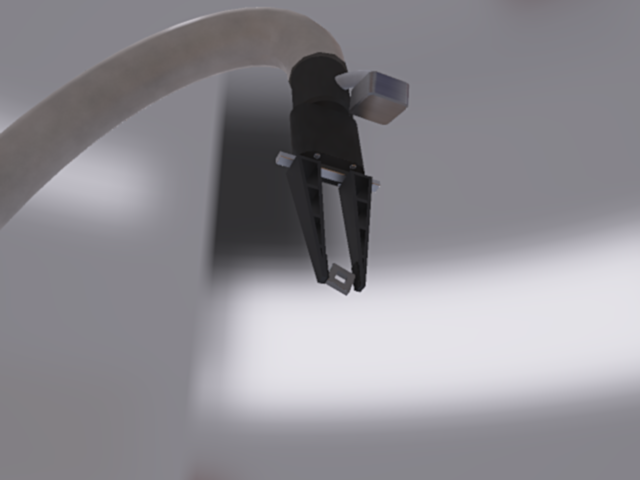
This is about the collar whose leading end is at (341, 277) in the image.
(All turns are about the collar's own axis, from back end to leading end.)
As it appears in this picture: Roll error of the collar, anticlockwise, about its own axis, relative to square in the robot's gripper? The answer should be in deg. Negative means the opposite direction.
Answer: -23
